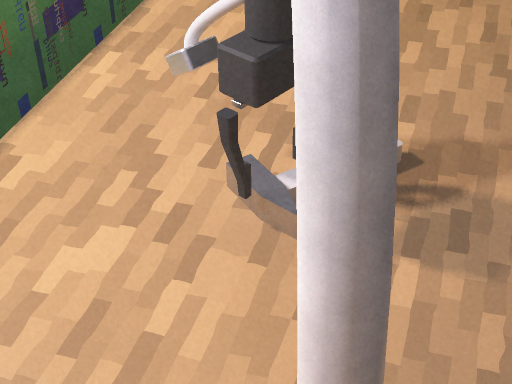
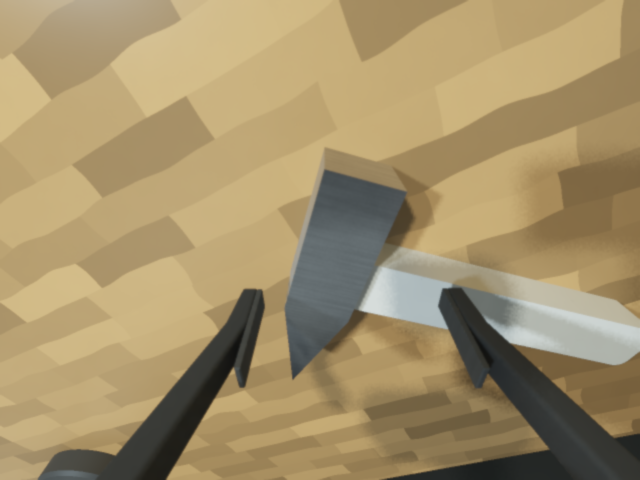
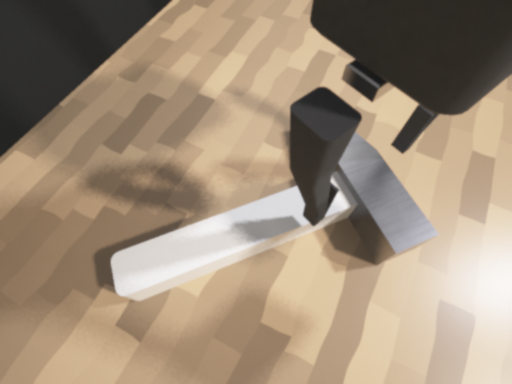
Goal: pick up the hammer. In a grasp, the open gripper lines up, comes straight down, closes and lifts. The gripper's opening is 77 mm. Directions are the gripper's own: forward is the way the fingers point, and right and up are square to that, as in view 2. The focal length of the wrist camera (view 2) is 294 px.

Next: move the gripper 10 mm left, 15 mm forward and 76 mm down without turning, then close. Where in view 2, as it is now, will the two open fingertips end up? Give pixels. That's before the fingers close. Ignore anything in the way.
(267, 373) and (391, 373)

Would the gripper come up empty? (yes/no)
yes

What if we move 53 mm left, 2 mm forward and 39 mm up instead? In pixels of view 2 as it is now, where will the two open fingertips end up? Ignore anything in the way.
(117, 216) and (316, 214)

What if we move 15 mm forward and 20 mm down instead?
(273, 307) and (422, 306)
